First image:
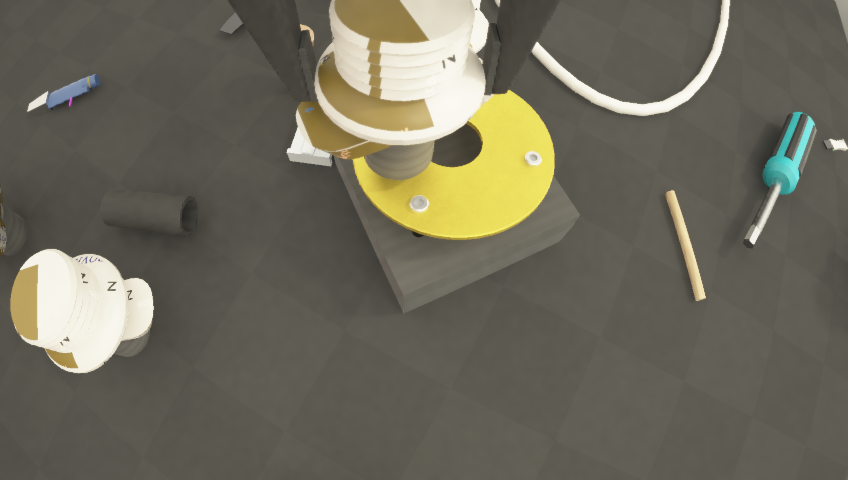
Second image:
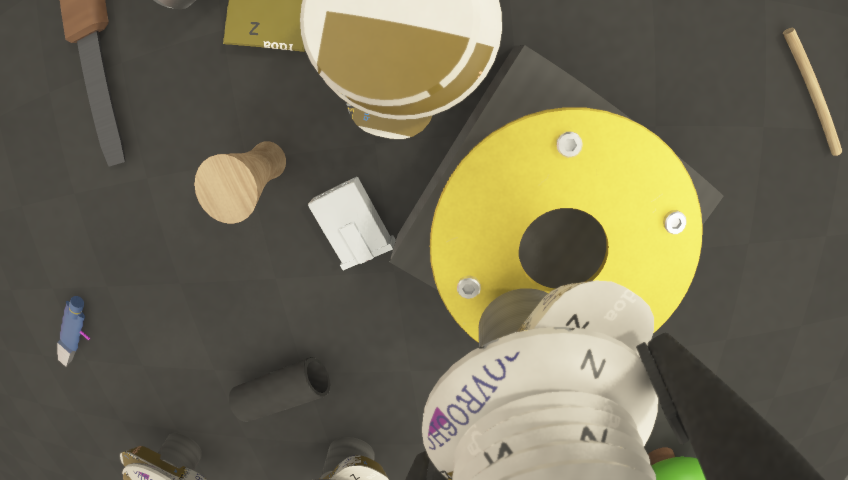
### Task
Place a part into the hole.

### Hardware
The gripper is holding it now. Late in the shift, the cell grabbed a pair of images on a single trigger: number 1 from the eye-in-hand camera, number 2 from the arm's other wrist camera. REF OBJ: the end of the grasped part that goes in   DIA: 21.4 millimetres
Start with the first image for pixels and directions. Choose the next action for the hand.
Tilt the part's back end 3 degrees left, pivoting on its tip. Move the part 16 mm right and 10 mm farther from the camera. Then guide it straight in.
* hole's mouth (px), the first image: (450, 140)
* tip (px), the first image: (398, 152)
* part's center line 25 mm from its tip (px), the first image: (399, 98)
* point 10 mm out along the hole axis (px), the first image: (452, 121)
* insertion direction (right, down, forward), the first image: [-0.02, 0.41, 0.91]
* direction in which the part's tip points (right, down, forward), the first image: [-0.06, 0.39, 0.92]
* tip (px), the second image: (522, 326)
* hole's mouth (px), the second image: (564, 252)
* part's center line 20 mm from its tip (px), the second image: (533, 379)
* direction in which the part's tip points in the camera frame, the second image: [0.08, -0.38, 0.92]
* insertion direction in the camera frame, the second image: [0.13, -0.38, 0.92]
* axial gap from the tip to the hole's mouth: 6 mm
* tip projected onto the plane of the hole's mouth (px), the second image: (521, 313)
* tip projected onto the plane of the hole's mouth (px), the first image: (398, 162)
